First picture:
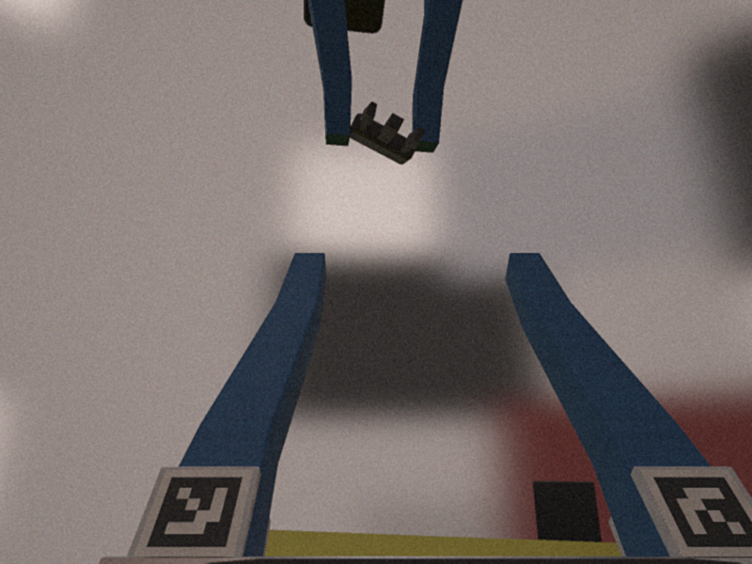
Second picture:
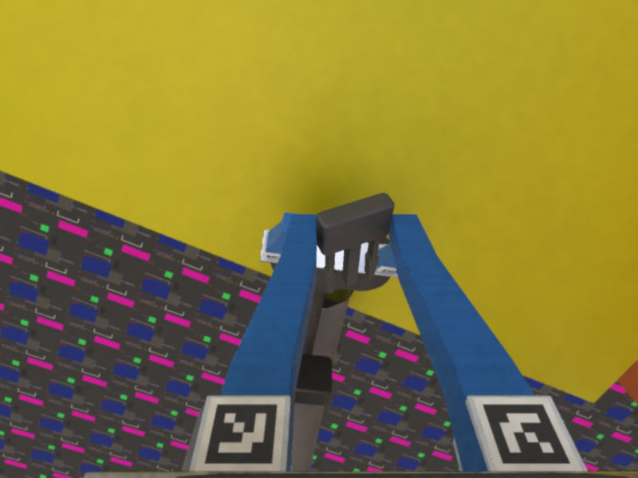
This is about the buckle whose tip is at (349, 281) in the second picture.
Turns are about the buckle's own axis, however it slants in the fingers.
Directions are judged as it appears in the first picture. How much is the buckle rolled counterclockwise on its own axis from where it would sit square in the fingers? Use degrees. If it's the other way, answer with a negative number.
-23
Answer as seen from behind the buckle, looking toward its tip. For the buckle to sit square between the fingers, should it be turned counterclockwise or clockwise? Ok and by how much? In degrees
clockwise, 23°
